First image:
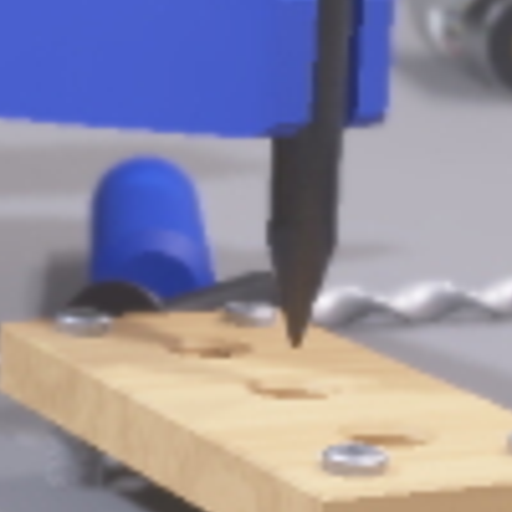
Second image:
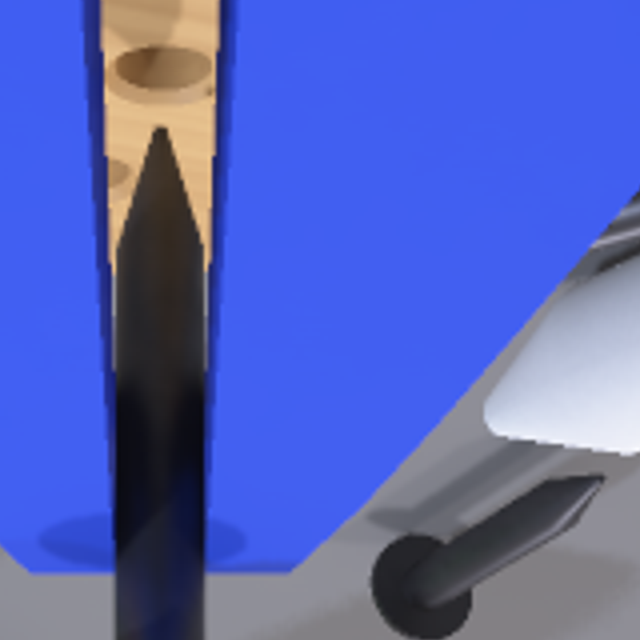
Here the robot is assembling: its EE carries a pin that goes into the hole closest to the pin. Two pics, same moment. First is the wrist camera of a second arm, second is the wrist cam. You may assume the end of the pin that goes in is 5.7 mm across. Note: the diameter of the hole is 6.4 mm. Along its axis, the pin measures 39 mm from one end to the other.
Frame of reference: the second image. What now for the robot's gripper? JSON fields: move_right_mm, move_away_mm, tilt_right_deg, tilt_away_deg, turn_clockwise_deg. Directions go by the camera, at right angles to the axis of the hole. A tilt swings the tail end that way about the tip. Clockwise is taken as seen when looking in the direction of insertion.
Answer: {"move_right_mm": 0.2, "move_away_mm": -0.2, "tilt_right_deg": 0, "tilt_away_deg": 0, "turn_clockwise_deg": 0}
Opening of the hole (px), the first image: (292, 388)
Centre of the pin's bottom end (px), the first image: (295, 346)
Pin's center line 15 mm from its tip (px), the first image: (306, 163)
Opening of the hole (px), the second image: (163, 77)
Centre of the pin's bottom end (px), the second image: (160, 128)
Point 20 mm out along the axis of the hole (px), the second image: (163, 365)
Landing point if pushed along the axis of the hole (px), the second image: (160, 78)
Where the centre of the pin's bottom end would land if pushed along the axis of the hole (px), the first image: (292, 389)
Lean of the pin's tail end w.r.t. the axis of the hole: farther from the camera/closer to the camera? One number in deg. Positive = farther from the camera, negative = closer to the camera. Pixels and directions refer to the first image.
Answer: -0.1
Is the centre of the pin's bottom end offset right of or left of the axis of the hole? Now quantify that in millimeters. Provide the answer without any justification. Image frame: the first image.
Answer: 0 mm
